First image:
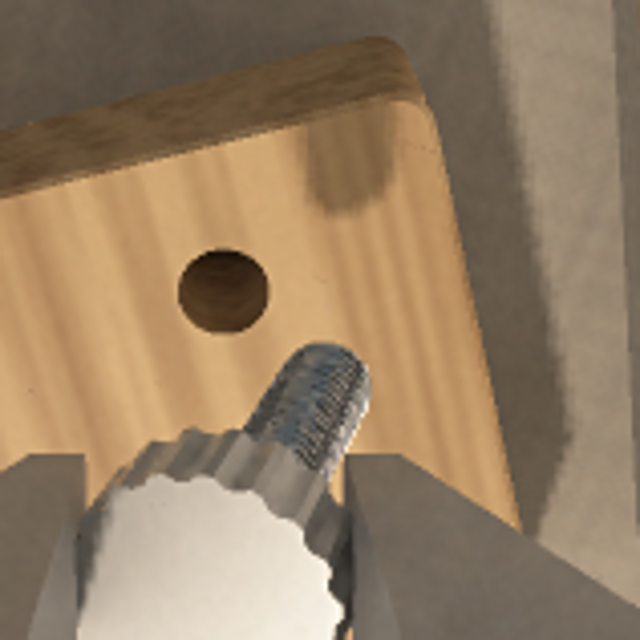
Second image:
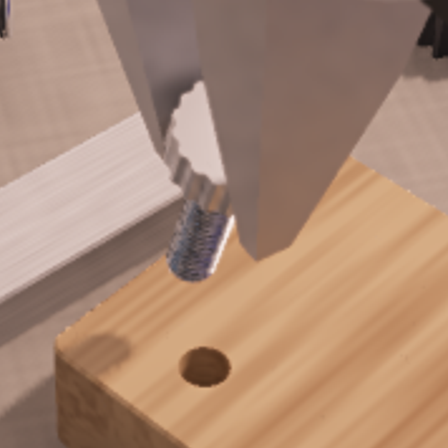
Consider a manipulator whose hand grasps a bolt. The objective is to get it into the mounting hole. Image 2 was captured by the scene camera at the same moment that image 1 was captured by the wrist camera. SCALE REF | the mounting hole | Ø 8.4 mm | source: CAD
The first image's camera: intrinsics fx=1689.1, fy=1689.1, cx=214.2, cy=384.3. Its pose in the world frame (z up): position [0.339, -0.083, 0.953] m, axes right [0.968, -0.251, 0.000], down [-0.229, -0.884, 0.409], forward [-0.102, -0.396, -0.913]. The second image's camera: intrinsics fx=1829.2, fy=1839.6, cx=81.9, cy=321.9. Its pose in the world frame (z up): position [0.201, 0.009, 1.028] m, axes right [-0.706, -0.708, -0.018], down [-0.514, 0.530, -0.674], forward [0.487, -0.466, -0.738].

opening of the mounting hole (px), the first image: (223, 292)
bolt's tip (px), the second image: (190, 261)
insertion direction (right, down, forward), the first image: [0.00, -0.41, 0.91]
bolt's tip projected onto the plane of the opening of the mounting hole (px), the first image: (317, 316)
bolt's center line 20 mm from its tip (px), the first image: (264, 491)
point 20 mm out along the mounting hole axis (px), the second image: (208, 279)
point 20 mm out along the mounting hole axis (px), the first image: (225, 381)

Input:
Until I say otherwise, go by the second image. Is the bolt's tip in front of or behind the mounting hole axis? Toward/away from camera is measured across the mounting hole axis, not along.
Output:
behind

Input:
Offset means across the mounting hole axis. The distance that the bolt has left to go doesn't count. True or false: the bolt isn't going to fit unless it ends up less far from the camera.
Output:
True
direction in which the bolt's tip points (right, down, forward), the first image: [0.29, -0.40, 0.87]
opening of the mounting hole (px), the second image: (204, 366)
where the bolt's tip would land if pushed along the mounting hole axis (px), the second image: (187, 326)

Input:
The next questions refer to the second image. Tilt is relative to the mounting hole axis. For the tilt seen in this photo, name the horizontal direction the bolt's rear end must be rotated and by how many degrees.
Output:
Left, 10°

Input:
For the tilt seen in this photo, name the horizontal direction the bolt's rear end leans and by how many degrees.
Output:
Right, 10°
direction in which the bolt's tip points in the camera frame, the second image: [-0.14, 0.47, 0.87]
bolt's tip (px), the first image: (327, 382)
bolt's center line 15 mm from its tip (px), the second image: (209, 211)

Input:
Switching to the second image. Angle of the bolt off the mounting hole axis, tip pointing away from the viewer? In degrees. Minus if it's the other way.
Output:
14

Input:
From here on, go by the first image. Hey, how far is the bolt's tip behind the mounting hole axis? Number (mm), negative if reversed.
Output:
3

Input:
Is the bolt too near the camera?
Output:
No

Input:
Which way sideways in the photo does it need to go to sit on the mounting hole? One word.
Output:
left

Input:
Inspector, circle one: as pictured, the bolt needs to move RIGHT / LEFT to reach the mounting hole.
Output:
Left
